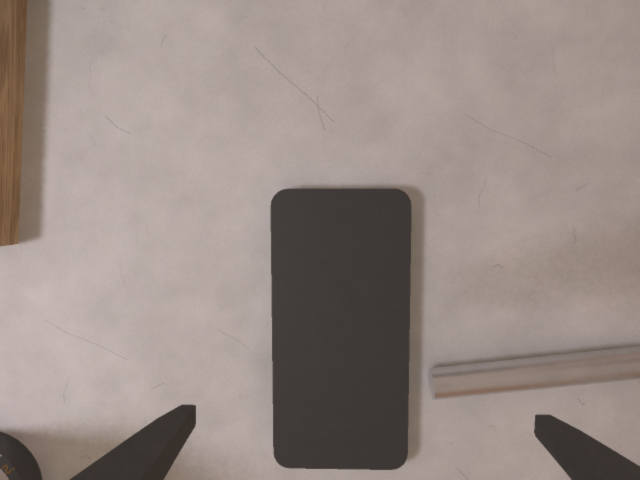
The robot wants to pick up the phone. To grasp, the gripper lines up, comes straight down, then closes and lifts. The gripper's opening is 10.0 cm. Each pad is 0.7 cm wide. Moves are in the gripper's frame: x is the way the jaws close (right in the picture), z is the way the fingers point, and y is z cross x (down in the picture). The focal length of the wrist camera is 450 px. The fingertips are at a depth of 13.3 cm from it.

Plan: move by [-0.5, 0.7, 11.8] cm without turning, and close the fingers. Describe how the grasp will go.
It's held firmly, and lifts cleanly.
